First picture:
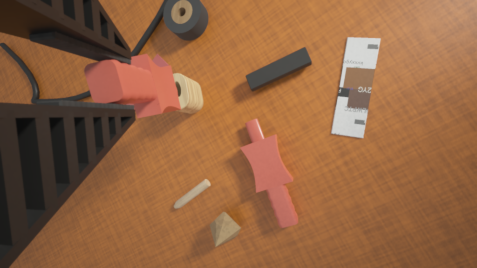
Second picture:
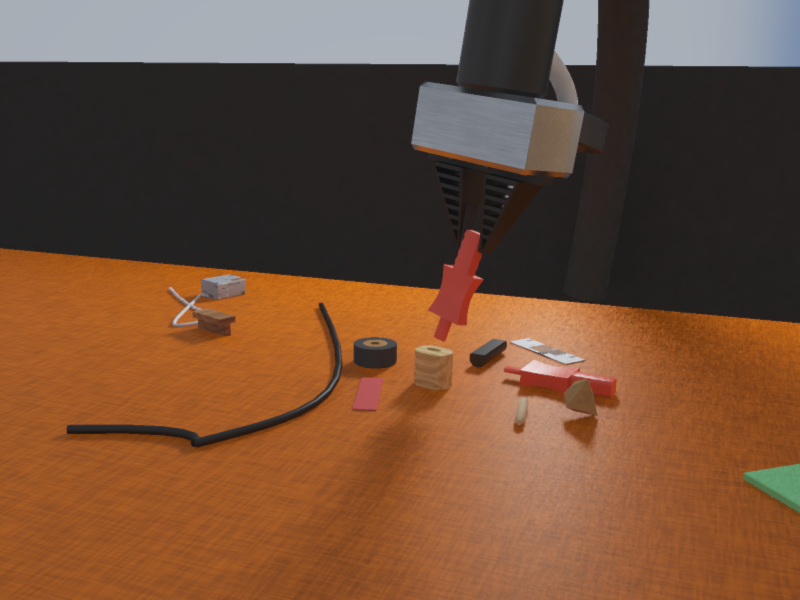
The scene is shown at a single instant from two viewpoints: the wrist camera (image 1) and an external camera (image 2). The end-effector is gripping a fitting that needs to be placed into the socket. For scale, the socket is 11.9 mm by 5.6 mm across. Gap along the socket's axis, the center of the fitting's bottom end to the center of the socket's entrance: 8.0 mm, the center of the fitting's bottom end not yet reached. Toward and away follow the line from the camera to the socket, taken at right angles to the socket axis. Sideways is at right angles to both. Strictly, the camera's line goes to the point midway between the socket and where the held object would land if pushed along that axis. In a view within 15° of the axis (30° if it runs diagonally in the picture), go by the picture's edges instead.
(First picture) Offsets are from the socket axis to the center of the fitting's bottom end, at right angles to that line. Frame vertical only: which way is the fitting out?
Toward the bottom
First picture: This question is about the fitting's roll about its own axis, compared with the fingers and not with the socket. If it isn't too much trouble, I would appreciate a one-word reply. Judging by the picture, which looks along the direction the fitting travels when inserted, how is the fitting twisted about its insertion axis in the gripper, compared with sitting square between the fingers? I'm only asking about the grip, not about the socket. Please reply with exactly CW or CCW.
CCW
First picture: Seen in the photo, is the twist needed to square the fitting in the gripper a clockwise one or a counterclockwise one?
It's a clockwise twist.
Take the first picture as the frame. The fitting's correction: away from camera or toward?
Away from the camera.
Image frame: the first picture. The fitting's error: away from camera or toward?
Toward the camera.
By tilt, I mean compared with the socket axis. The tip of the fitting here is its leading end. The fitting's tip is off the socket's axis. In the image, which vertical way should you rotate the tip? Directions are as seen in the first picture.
Down
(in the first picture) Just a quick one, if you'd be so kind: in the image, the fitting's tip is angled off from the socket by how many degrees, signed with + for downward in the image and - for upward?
-4°
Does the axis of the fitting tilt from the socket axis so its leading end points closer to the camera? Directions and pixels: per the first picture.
no
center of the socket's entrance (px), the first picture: (177, 89)
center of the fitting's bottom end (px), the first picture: (174, 90)
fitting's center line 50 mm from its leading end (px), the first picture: (144, 87)
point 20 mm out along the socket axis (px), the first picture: (161, 83)
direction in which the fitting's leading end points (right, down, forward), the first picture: [0.00, -0.17, 0.99]
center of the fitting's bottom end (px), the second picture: (439, 339)
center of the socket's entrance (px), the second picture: (433, 349)
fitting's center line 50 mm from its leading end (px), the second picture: (462, 275)
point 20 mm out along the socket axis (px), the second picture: (434, 323)
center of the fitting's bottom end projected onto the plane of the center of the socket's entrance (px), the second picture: (438, 349)
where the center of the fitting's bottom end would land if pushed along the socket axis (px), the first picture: (180, 92)
